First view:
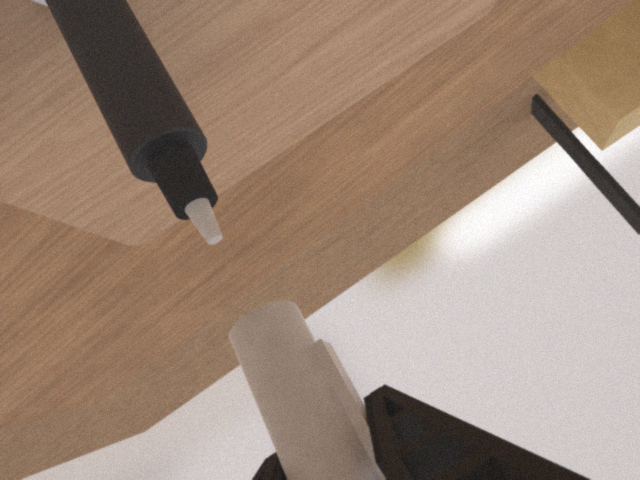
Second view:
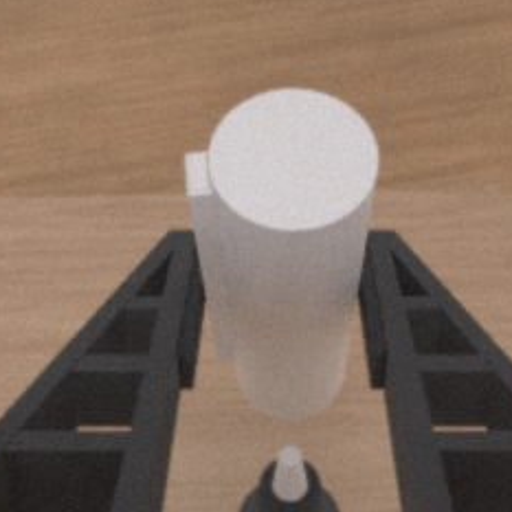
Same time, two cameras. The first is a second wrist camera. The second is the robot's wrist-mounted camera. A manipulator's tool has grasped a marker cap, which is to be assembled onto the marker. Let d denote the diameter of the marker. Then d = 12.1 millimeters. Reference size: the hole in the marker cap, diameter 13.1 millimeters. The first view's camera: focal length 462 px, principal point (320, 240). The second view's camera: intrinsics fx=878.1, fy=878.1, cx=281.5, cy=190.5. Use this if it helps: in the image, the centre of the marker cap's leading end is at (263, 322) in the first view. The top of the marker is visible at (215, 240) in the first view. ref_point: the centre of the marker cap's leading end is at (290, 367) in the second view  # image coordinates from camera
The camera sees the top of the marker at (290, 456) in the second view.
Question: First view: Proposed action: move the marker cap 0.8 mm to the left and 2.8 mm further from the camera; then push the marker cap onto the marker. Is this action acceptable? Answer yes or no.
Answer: No. That move goes the wrong way. Swing the marker cap's rear end 3° to the right and 14° further from the camera, pivoting on its leading end. Shift the marker cap 0.8 mm to the left and 2.8 mm nearer to the camera. Then push it straight on.
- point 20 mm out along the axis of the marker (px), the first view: (255, 314)
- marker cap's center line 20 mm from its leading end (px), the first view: (302, 404)
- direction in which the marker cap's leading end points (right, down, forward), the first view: [-0.45, -0.73, 0.52]
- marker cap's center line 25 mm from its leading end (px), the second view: (291, 298)
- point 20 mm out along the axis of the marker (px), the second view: (291, 389)
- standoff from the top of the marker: 21.8 mm
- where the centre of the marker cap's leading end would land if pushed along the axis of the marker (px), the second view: (289, 440)
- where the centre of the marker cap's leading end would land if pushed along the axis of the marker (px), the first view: (220, 242)
